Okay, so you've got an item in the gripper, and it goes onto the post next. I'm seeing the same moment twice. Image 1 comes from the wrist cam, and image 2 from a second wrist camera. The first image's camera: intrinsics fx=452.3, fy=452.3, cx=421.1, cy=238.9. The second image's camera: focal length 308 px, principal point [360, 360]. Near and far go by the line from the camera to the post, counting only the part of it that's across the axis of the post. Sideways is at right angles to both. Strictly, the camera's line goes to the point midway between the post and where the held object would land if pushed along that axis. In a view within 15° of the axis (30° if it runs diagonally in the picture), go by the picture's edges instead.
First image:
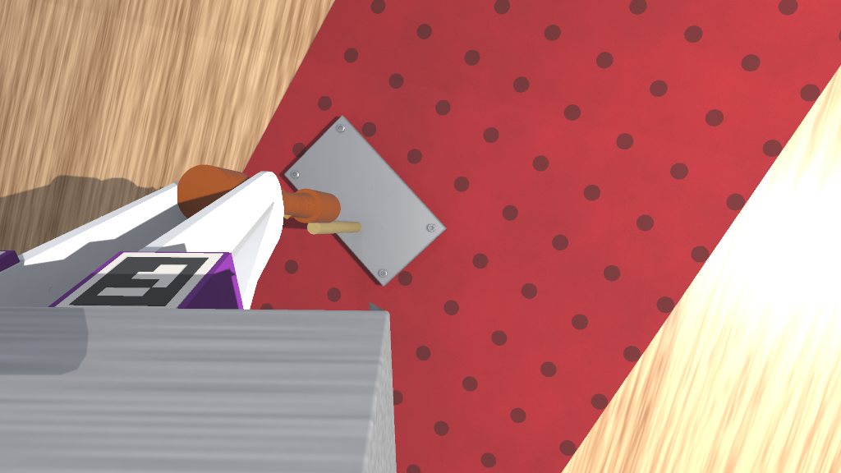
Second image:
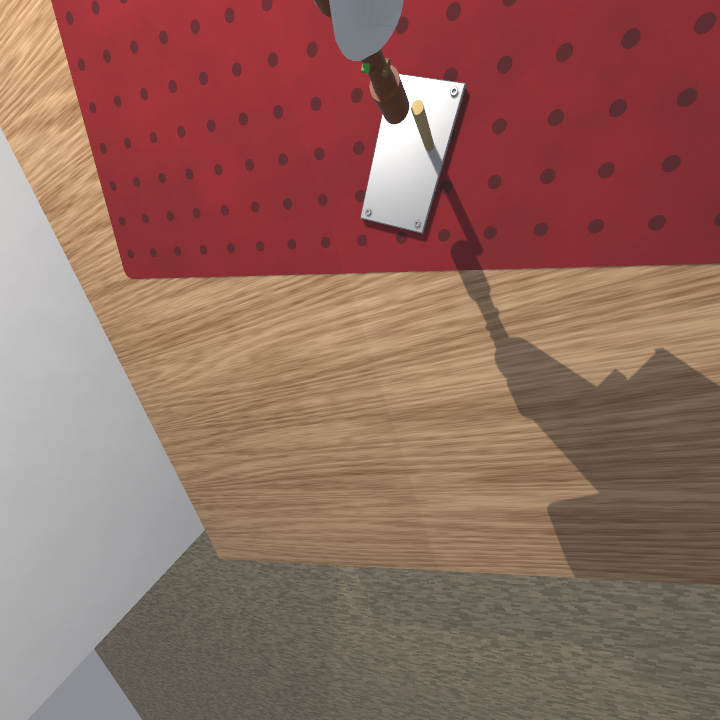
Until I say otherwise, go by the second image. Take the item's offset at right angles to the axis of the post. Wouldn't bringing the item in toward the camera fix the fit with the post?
Yes
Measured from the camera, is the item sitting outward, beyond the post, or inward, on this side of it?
Outward
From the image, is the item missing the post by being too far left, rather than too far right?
Yes
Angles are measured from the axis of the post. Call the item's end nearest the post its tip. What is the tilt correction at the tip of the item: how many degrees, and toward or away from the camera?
2° away from the camera
